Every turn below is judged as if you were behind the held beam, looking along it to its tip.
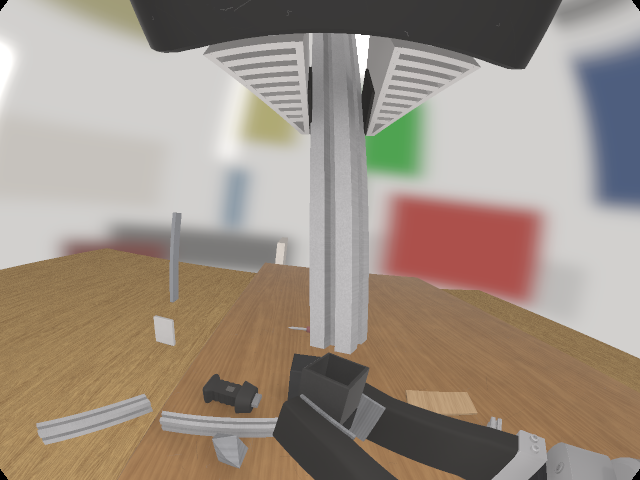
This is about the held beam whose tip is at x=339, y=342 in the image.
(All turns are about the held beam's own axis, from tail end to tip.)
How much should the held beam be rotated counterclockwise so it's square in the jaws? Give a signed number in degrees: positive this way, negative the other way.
30.7

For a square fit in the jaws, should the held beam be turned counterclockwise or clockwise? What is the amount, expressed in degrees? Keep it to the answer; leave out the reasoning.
counterclockwise, 30.7 degrees
